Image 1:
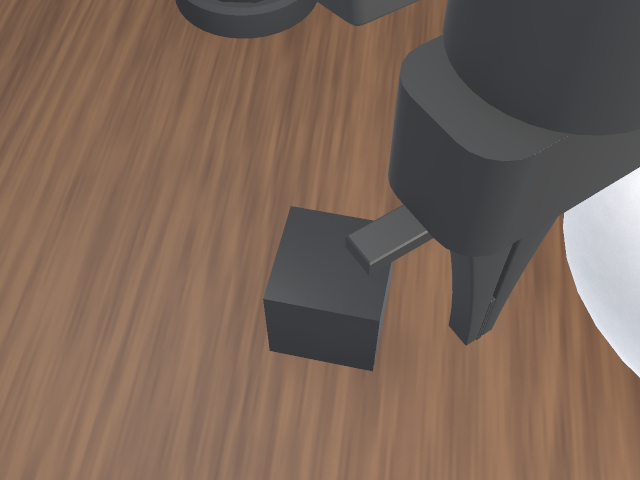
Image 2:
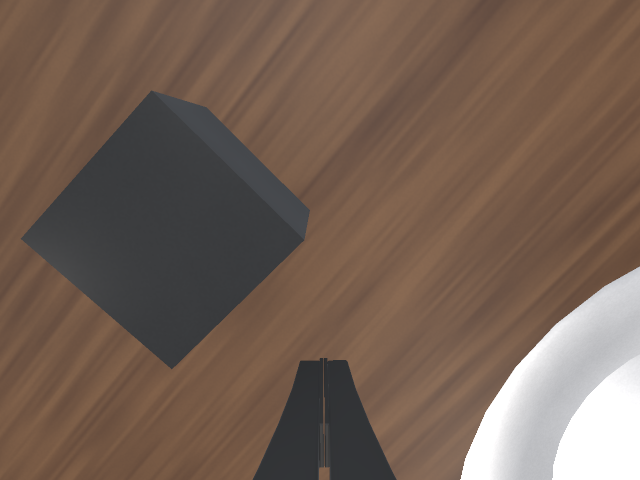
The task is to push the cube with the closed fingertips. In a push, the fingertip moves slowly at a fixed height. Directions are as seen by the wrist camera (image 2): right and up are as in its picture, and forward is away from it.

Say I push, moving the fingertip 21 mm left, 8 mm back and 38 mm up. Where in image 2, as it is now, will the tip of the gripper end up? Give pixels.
(250, 249)

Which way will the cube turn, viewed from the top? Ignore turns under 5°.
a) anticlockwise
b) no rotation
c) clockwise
a

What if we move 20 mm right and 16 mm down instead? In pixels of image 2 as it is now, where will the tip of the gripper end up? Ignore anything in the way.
(389, 428)

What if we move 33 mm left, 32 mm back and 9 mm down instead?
(183, 457)

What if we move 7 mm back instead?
(323, 383)

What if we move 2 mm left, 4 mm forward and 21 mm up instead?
(316, 302)

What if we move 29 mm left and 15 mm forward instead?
(237, 361)
